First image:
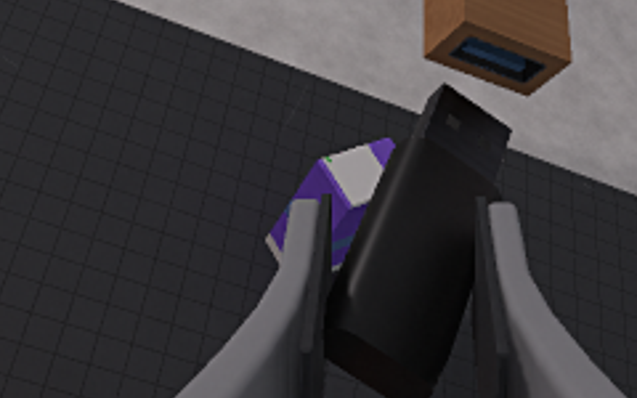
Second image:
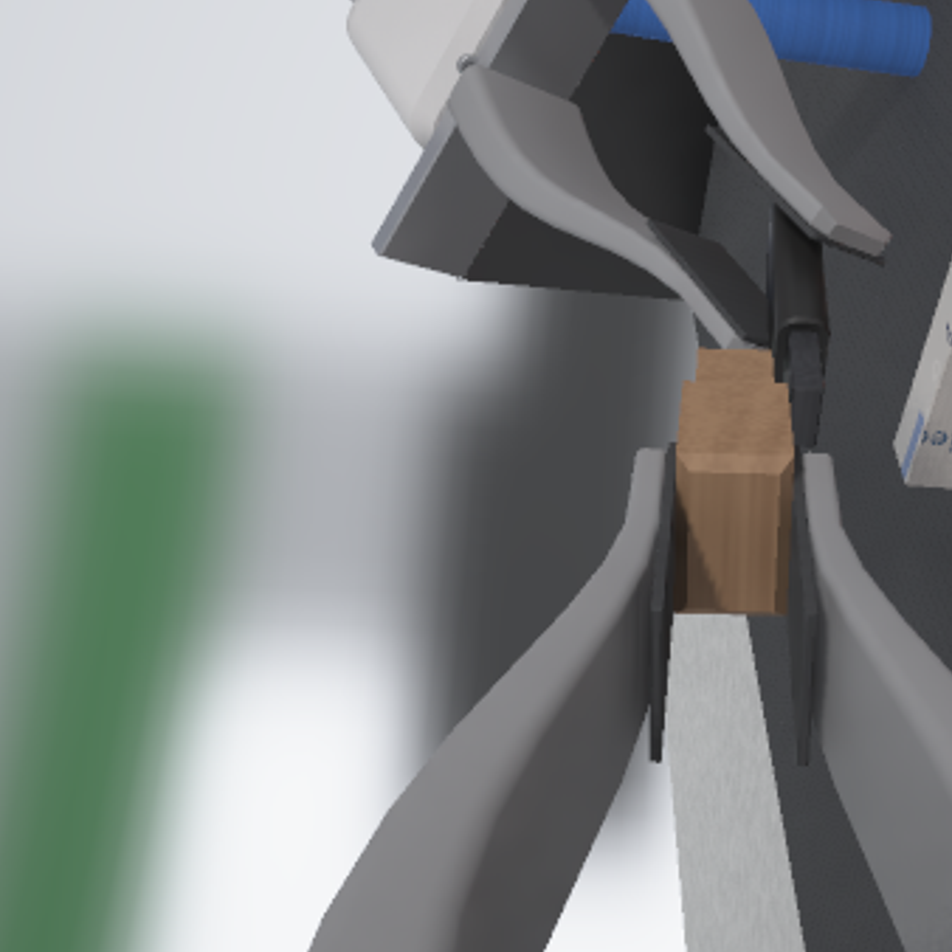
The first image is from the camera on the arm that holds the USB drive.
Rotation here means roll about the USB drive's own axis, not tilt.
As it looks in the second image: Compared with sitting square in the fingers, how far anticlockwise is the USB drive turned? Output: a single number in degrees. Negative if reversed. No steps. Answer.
+30.8
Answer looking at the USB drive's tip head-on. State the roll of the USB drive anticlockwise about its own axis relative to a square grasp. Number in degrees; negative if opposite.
+30.8
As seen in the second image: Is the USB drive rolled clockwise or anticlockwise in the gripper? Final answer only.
anticlockwise
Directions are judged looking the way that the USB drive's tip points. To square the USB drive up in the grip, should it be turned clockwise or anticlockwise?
anticlockwise
